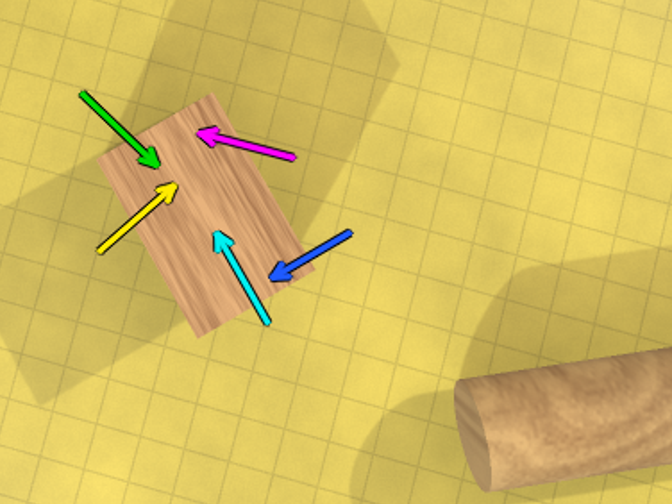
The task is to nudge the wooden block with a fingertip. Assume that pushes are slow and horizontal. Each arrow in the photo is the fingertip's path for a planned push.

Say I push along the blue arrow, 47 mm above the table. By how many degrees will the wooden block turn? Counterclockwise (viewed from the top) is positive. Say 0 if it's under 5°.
-21
